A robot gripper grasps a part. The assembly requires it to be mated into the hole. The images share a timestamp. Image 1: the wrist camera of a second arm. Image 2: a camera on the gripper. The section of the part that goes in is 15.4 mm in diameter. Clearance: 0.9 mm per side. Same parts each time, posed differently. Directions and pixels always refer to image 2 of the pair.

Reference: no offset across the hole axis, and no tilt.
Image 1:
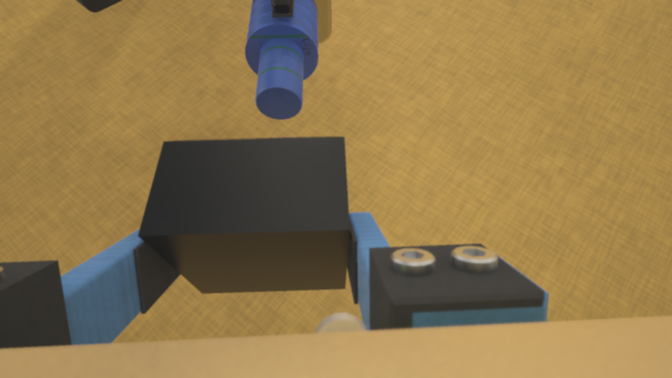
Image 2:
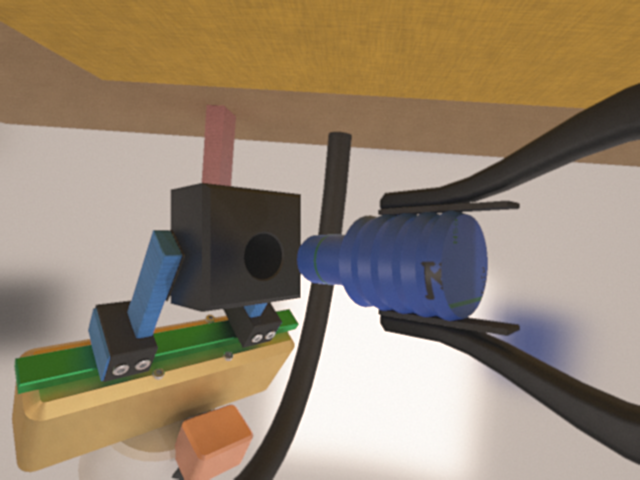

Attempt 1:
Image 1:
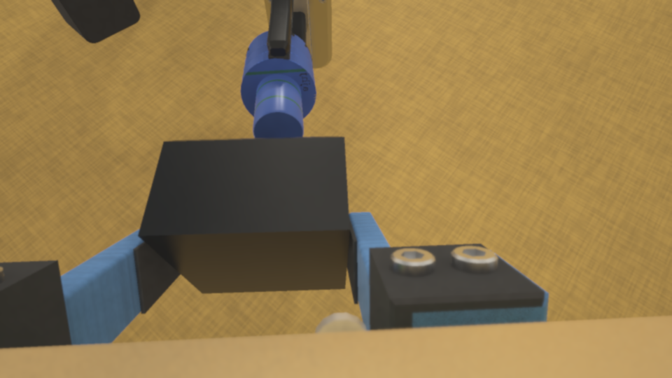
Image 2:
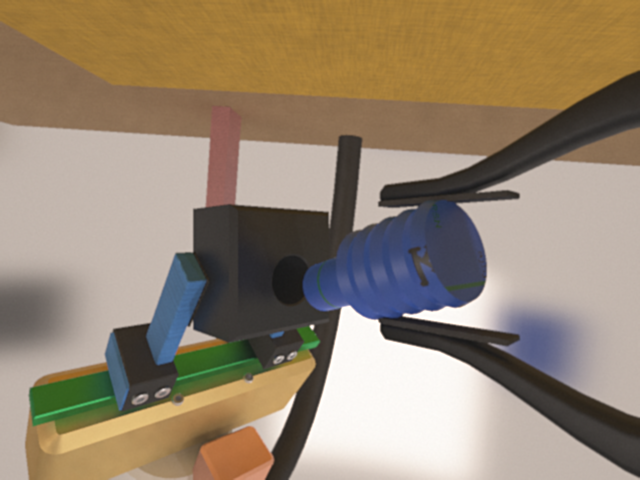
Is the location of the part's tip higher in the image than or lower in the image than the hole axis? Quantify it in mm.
lower, 1.4 mm
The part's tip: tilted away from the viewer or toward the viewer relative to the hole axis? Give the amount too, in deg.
away, 7 degrees
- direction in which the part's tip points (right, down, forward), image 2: [-0.63, 0.26, 0.73]
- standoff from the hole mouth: 13.7 mm

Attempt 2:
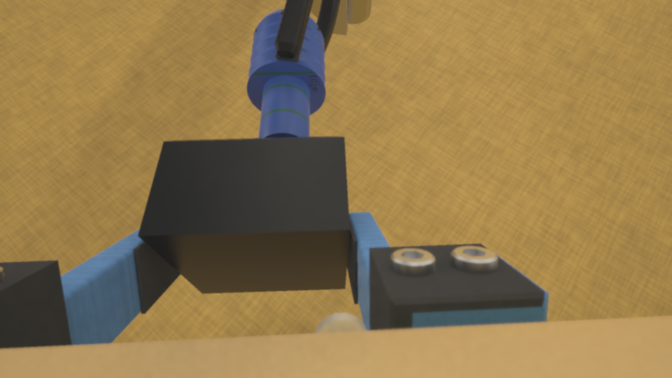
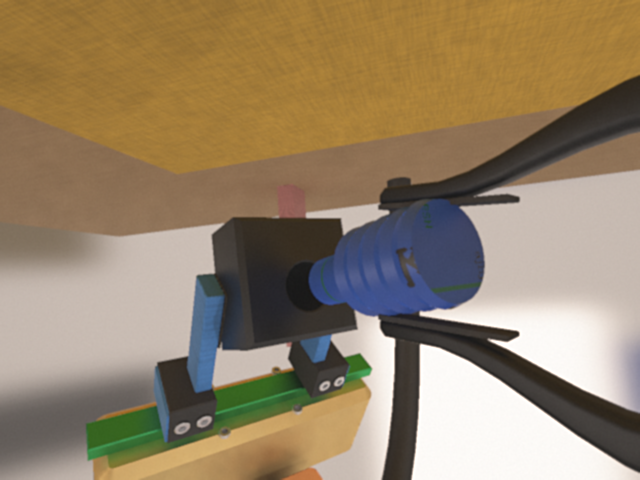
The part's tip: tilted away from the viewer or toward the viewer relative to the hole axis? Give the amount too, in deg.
0 degrees
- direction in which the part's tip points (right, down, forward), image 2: [-0.54, 0.22, 0.81]
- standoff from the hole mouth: 8.9 mm
